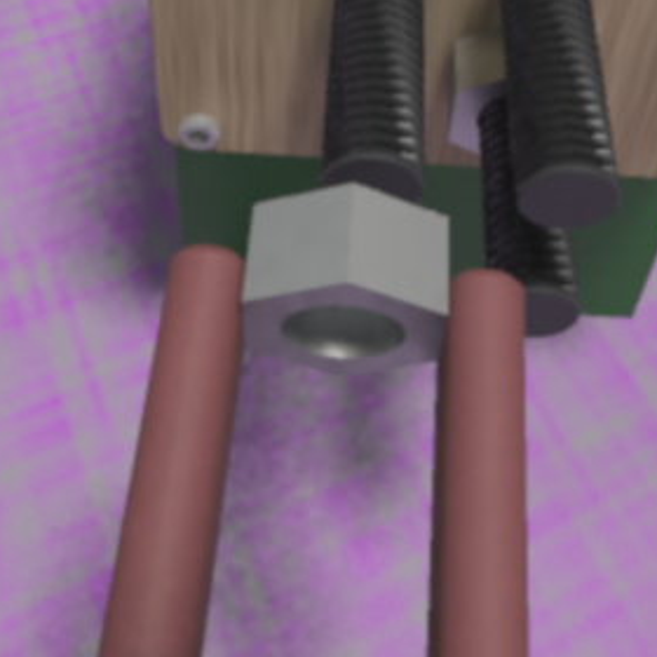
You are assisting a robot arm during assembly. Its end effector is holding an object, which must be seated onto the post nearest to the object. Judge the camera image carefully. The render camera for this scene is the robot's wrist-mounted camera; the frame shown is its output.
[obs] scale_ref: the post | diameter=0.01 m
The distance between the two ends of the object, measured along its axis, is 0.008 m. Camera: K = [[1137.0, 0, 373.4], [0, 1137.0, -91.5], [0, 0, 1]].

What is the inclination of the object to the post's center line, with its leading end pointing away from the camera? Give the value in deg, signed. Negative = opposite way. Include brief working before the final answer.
If it were straight, the object would be seen about 57° from end-on
It's seen about 63° from end-on
Its rear end leans 63 - 57 = 6° away from the camera, so its leading end points toward the camera
So: -6
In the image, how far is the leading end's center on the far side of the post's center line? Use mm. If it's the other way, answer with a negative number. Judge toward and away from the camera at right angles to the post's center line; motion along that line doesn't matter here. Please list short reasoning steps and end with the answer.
Leading end at [349, 234], post at [371, 189]
Gap along the axis ≈ 6.8 mm
Pushed straight on, it lands at [352, 169]
Its miss has a component of 19.5 px toward the camera
Scale that way ≈ 6.55 px/mm
Offset = 19.5 / 6.55 = 3.0 mm
So: -3.0
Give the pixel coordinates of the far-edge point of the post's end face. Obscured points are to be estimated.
[370, 219]
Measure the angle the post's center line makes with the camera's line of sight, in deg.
55°
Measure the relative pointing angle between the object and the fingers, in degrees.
4°
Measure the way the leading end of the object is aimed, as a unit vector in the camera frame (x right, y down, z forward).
[0.04, -0.73, 0.68]
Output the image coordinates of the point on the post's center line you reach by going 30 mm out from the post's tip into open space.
[358, 541]
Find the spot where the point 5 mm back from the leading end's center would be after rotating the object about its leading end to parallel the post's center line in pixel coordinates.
[346, 288]
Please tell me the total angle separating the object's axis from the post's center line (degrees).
6°
